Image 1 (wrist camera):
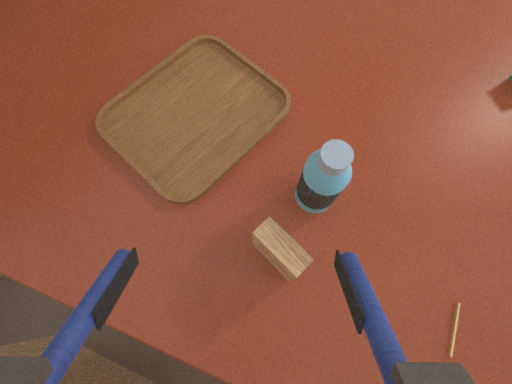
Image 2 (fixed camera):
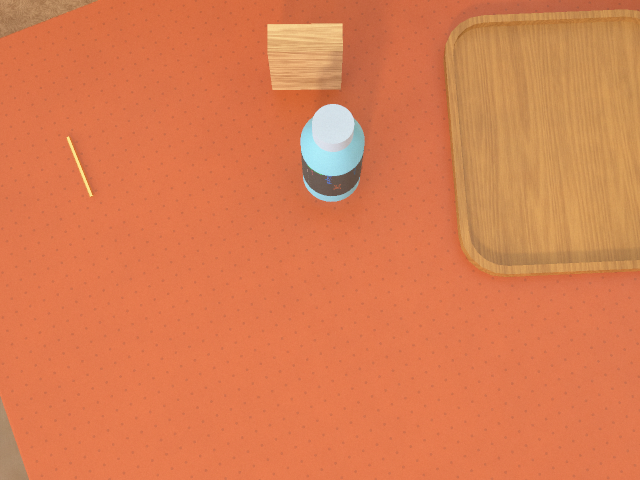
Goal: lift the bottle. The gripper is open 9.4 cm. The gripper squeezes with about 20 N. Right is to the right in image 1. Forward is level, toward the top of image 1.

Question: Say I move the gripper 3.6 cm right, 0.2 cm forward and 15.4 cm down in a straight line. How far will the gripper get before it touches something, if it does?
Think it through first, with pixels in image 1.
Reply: Path of the gripper's tip: [236, 256] to [283, 274]
Height above the table: 18.5 cm to 3.1 cm
Nothing is in the way.
Answer: All the way
